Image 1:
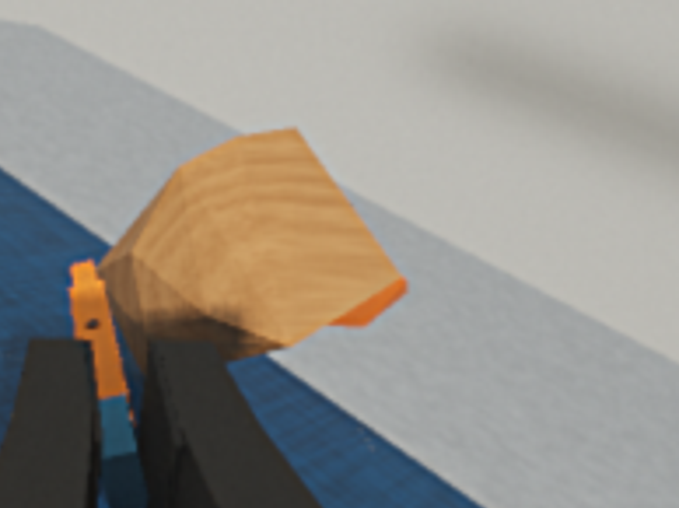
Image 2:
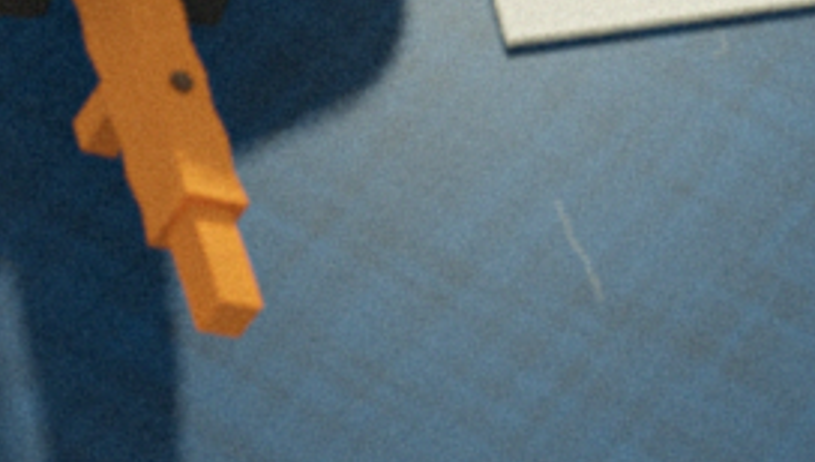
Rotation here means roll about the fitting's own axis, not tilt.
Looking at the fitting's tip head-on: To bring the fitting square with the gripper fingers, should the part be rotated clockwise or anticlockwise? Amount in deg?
anticlockwise, 16 degrees

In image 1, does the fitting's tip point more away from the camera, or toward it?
away

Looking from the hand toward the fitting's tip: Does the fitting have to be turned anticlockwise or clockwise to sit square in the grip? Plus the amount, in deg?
clockwise, 16 degrees

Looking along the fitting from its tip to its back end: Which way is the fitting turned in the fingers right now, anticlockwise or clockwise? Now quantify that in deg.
clockwise, 16 degrees

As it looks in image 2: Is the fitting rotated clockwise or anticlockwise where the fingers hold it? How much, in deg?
clockwise, 16 degrees
